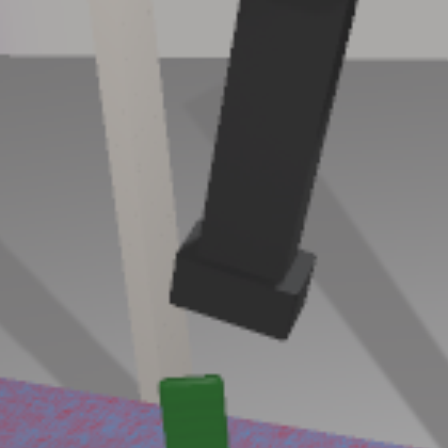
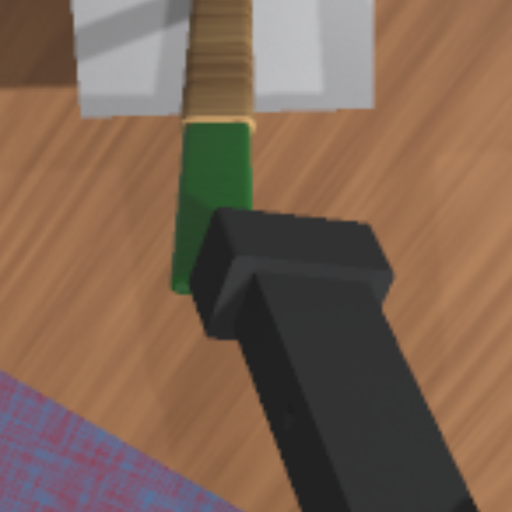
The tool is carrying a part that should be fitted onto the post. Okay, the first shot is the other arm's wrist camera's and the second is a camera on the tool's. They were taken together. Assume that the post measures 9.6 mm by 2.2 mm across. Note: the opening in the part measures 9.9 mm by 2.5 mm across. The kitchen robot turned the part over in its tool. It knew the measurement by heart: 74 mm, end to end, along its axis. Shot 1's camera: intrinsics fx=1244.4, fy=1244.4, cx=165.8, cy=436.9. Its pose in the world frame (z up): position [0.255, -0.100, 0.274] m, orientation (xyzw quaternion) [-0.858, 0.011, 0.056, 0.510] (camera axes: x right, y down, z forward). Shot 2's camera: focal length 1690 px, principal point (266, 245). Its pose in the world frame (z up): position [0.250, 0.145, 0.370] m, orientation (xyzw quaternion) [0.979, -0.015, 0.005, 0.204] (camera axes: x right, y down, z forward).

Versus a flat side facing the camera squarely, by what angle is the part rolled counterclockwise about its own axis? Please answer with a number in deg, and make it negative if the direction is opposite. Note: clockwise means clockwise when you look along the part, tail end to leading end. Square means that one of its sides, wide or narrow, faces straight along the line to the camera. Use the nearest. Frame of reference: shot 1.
-11
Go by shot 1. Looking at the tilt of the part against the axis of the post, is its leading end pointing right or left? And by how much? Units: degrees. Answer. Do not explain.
13 degrees left
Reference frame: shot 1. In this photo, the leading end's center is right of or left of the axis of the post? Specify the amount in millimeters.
8.0 mm right
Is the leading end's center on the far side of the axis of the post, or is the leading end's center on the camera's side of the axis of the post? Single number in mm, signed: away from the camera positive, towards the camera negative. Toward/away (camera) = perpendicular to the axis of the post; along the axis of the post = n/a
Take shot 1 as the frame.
+7.0
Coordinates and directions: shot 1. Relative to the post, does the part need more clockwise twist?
No.
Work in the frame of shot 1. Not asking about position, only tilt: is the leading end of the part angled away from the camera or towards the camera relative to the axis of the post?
away
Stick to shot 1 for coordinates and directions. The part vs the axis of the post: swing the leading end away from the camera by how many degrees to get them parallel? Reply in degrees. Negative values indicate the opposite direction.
-16
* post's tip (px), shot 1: (189, 378)
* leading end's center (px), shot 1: (237, 303)
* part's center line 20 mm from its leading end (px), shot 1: (260, 188)
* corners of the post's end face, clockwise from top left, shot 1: (161, 378), (218, 374), (218, 377), (161, 381)
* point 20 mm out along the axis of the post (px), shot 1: (175, 248)
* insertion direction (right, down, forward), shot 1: [0.11, 0.87, 0.47]
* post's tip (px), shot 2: (211, 286)
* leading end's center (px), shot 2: (279, 253)
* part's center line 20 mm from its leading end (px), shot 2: (331, 377)
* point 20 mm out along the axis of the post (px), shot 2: (208, 368)
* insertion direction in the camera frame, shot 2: [-0.02, -0.40, 0.92]
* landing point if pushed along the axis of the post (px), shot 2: (277, 224)
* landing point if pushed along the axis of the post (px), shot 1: (241, 352)
